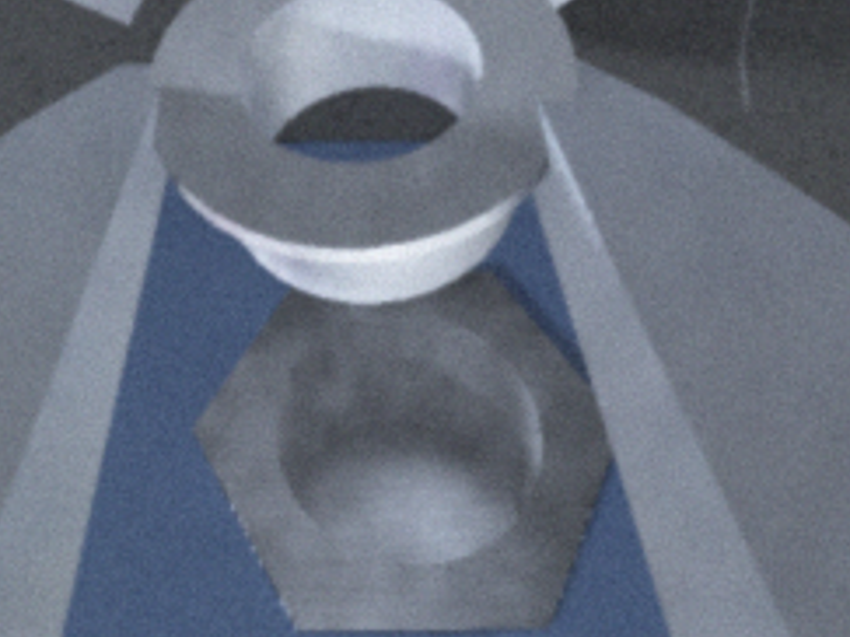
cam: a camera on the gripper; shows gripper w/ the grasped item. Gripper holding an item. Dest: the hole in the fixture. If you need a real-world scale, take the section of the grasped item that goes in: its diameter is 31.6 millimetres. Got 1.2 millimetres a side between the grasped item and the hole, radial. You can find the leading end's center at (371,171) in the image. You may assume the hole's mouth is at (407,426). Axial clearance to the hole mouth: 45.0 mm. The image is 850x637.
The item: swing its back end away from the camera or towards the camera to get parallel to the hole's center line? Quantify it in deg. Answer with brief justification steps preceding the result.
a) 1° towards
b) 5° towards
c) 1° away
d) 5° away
If it were straight, the item would be seen about 43° from end-on
It's seen about 38° from end-on
Its back end leans 43 - 38 = 5° towards the camera, so its leading end points away from the camera
Answer: d
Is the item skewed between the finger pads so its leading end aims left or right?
right
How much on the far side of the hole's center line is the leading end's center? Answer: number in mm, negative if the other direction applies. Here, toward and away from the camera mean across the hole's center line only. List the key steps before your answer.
Leading end at (371,171), hole at (407,426)
Gap along the axis ≈ 45.0 mm
Pushed straight in, it lands at (364,416)
Its miss has a component of 6.6 px away from the camera
Scale that way ≈ 7.28 px/mm
Offset = 6.6 / 7.28 = 0.9 mm
Answer: 0.9
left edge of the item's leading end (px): (229,169)
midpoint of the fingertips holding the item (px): (342,97)
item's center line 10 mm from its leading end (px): (363,109)
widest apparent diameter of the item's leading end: 292 px
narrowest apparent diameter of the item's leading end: 237 px
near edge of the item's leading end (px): (363,302)
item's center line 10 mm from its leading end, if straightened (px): (373,103)
